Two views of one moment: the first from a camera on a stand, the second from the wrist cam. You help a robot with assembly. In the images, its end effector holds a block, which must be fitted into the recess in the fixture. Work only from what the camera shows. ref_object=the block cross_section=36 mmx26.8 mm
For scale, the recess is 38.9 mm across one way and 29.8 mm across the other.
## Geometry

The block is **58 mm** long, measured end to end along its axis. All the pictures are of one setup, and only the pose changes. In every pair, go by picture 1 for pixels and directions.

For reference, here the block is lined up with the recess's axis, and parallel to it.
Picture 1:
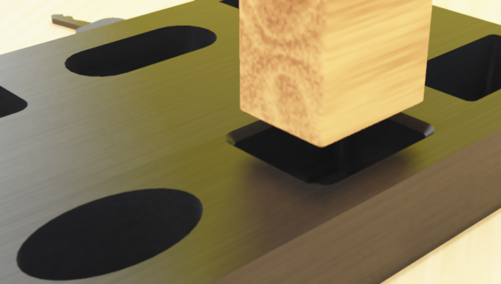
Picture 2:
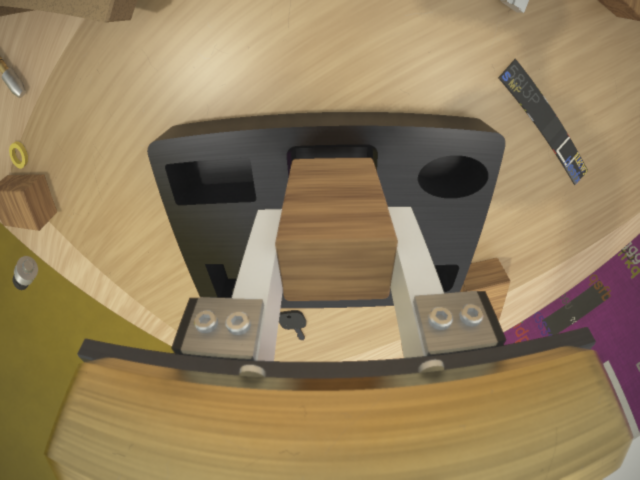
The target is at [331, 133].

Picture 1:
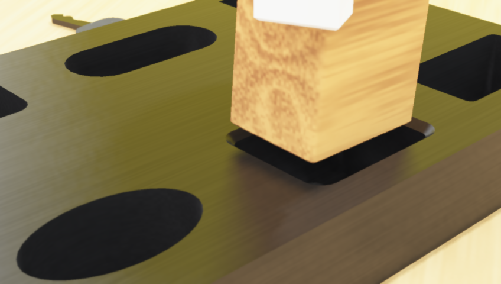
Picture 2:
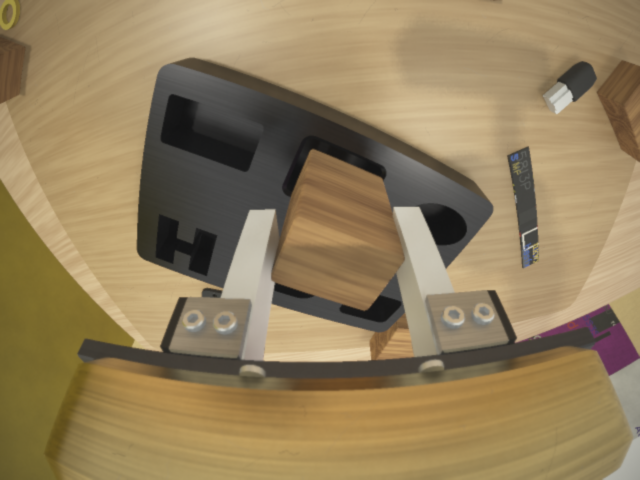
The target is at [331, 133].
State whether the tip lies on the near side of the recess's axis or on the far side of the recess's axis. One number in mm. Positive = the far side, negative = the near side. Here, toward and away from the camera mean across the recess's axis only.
-0.5
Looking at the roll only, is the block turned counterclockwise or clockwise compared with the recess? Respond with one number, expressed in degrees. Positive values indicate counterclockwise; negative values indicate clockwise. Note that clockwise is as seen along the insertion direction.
1.5
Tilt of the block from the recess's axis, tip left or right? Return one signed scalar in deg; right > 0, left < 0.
-3.4
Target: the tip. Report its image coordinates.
[321, 122]
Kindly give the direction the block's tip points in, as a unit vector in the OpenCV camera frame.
[-0.06, 0.89, 0.44]

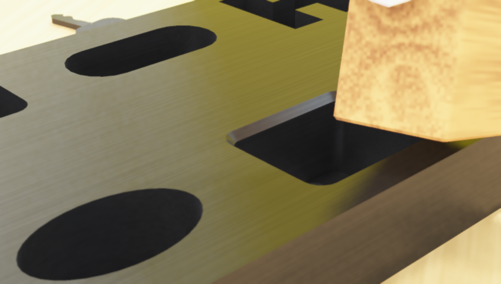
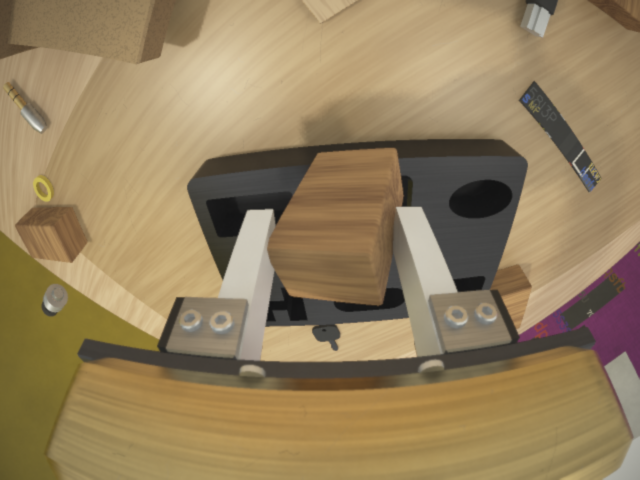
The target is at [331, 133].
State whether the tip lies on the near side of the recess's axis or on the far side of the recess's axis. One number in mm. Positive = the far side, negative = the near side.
-10.0
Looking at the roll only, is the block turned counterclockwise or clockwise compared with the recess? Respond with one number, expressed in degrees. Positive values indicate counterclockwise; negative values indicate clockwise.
9.1
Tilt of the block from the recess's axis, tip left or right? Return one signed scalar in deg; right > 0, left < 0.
-4.3
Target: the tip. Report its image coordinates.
[424, 127]
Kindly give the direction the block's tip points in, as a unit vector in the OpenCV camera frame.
[-0.13, 0.98, 0.15]

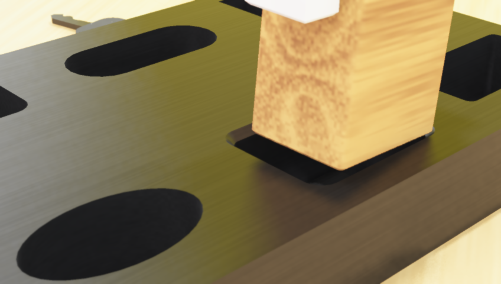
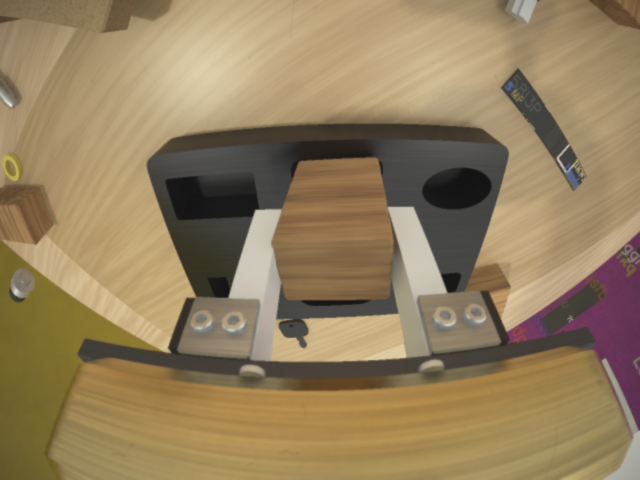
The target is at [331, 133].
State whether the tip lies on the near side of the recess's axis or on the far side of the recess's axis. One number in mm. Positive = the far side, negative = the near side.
-3.8
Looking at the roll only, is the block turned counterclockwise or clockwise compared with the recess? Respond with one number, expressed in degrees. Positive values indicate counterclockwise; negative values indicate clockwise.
3.8
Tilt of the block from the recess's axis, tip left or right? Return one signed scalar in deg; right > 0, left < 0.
-4.3
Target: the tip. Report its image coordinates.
[343, 132]
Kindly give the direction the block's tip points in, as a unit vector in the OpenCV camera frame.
[-0.08, 0.91, 0.40]

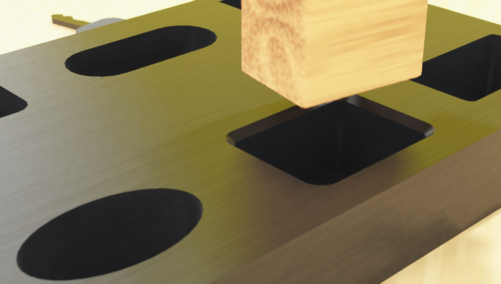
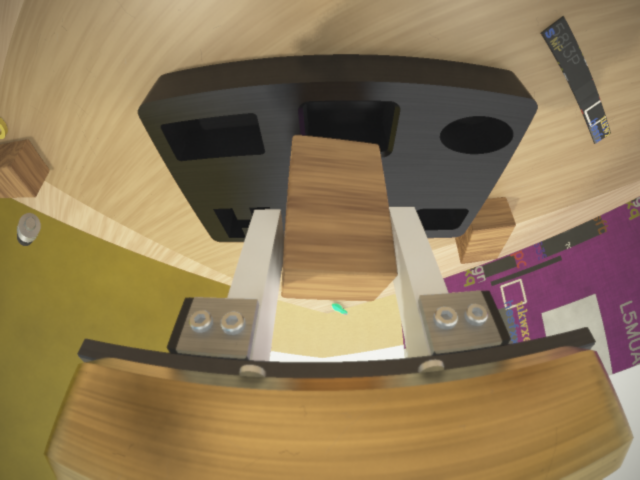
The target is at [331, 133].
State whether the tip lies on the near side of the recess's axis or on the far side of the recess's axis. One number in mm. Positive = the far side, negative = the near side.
11.1
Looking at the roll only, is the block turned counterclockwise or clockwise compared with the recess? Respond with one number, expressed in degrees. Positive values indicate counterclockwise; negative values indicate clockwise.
-10.2
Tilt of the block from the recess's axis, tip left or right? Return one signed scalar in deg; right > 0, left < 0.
0.0
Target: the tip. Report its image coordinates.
[331, 74]
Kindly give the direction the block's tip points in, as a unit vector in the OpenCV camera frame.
[0.00, 0.89, 0.45]
